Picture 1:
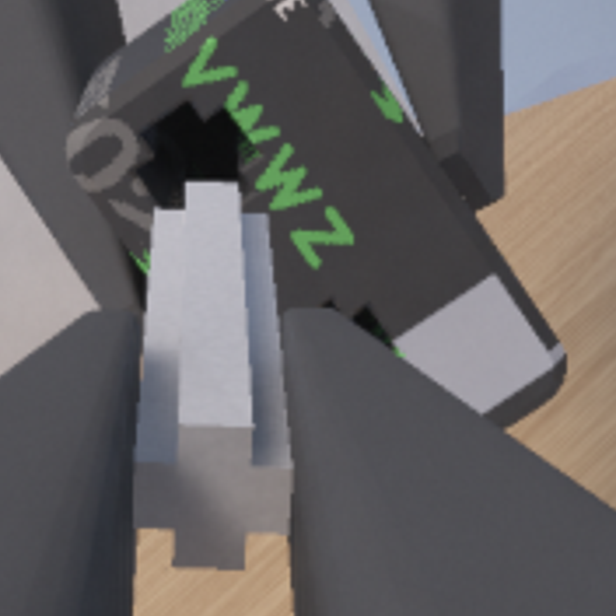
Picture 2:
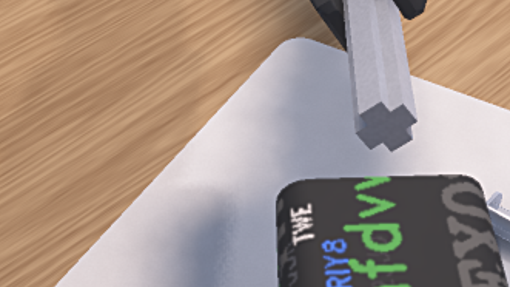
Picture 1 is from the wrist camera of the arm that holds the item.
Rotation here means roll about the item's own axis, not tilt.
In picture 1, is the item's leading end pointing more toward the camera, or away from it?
away

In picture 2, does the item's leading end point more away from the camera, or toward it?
toward

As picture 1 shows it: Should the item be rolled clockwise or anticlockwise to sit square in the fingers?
anticlockwise

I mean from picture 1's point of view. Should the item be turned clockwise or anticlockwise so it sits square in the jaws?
anticlockwise

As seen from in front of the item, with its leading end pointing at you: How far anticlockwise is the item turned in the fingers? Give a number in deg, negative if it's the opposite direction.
3
